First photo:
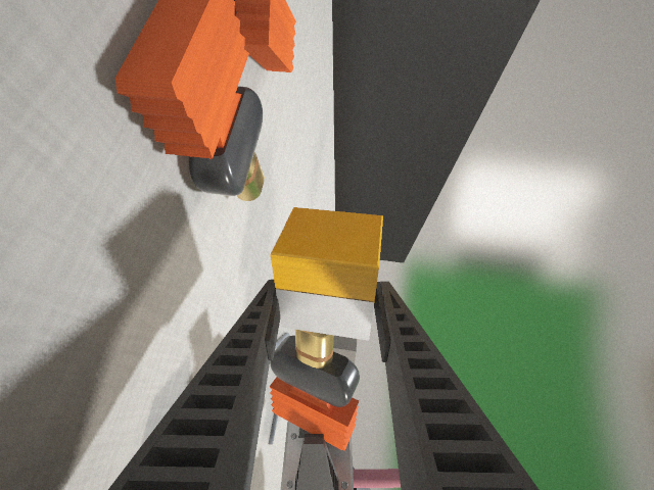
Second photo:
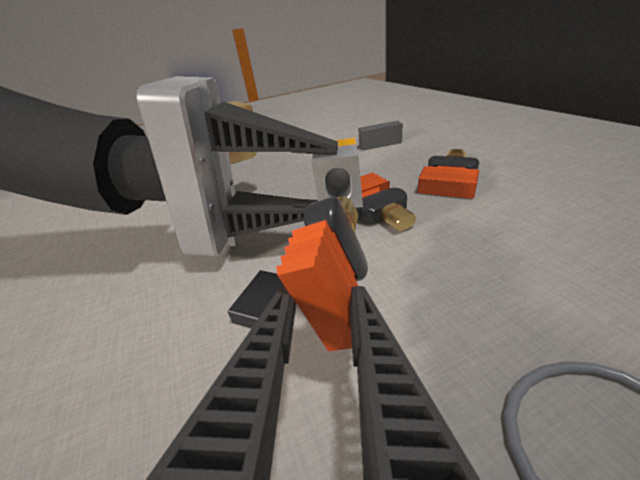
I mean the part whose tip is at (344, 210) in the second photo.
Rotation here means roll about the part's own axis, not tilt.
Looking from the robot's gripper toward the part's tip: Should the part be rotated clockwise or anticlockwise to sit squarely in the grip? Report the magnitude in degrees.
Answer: 26° clockwise

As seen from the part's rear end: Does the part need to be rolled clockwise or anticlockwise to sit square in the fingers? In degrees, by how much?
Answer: 26° clockwise

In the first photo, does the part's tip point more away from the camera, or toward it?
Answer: Toward

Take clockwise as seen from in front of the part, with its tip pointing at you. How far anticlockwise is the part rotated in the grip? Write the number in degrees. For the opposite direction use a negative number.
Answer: -26
